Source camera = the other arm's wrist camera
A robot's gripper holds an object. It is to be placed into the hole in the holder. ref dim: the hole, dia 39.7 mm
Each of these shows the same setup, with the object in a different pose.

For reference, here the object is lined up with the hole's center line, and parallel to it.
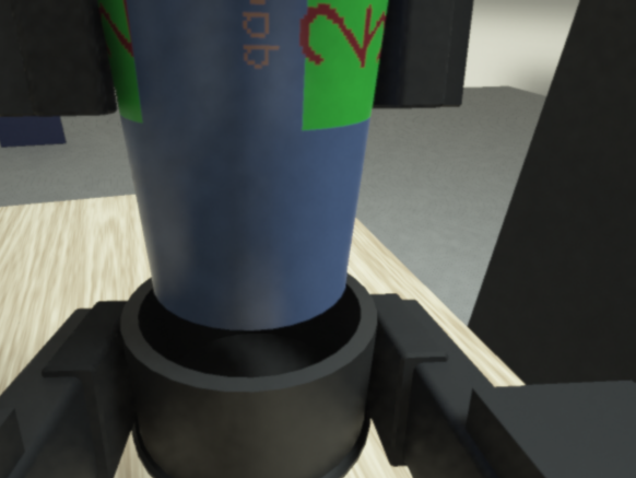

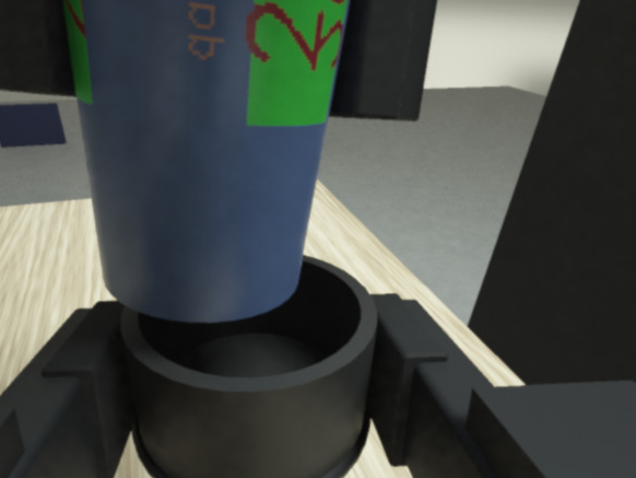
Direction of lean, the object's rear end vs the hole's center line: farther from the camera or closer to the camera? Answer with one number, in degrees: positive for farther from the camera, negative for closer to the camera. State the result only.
1
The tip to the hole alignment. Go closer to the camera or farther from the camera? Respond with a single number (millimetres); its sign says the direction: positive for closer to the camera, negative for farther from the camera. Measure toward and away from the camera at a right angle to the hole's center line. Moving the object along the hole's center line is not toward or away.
1.6
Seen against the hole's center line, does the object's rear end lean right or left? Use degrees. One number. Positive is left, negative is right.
-5

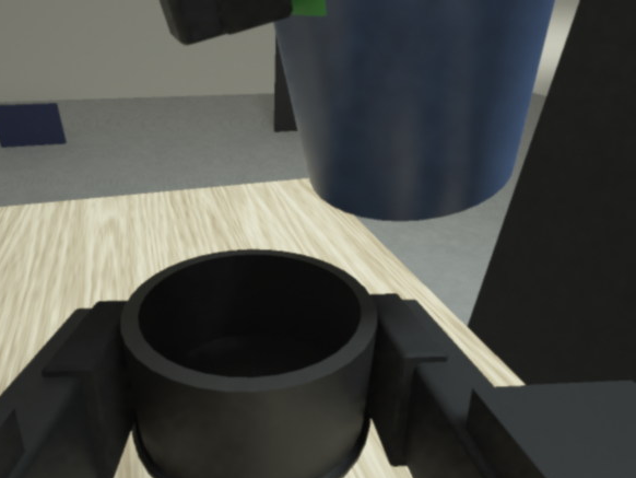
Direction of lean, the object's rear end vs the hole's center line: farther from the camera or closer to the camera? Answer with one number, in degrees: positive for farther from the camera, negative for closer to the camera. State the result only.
-16
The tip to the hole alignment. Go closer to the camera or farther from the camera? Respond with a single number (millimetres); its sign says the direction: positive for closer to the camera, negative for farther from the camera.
9.4
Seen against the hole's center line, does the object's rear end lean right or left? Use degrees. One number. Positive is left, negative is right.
10

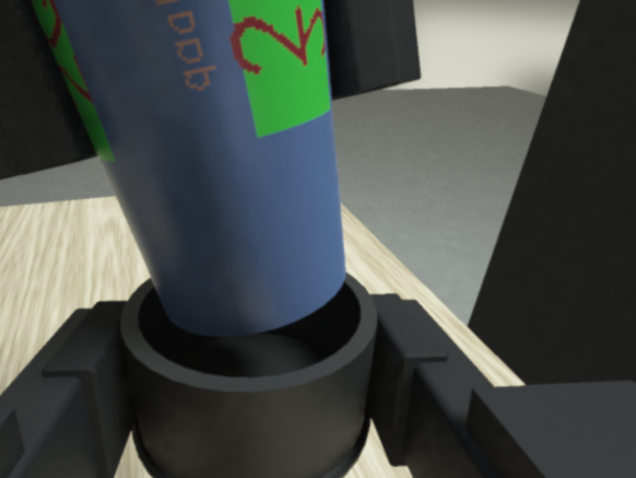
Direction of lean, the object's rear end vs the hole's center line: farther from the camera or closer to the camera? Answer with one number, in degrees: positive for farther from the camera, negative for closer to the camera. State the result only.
1
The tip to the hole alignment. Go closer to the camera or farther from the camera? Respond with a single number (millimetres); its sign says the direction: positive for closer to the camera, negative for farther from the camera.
1.9
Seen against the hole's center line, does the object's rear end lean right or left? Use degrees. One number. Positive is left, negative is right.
12

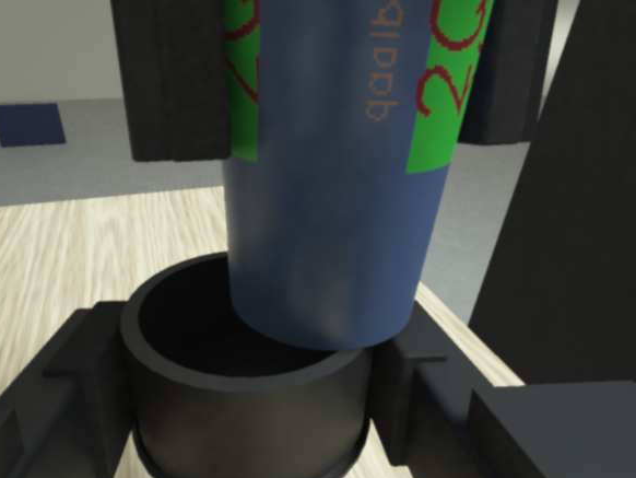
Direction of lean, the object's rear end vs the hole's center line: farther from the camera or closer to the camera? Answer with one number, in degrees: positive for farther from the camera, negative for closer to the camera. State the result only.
0
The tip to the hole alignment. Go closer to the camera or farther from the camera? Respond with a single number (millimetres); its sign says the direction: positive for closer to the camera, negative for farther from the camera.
2.6
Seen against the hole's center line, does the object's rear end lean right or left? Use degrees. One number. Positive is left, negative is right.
-1

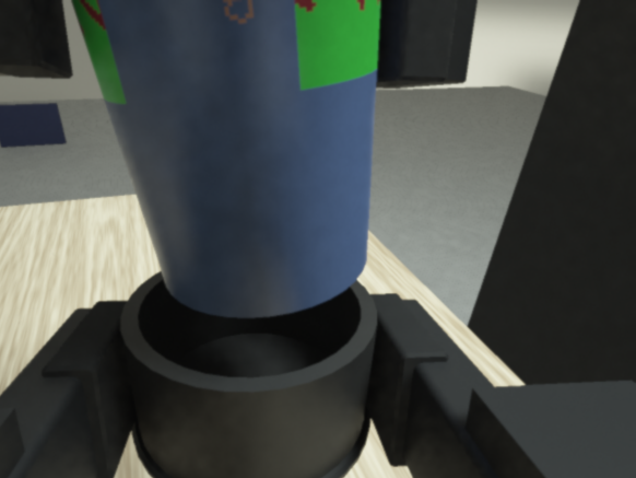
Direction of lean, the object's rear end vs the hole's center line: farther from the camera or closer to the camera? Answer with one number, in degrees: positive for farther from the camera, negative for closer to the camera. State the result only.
-2
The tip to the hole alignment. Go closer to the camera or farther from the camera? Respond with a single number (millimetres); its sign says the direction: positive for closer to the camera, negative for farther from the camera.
-2.6
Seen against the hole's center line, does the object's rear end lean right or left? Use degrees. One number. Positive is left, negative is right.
7
